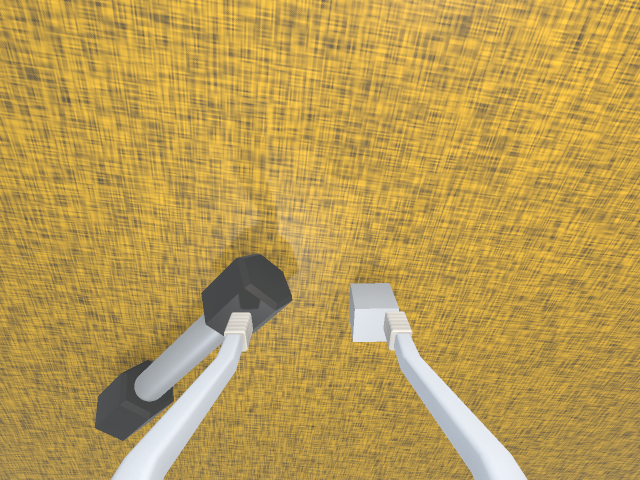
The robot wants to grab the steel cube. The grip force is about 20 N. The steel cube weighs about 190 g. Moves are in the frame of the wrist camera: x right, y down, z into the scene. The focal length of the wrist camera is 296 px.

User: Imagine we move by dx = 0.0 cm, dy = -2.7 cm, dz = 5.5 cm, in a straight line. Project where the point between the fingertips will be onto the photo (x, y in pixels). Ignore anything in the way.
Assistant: (318, 264)

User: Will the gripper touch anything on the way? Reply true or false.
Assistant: true
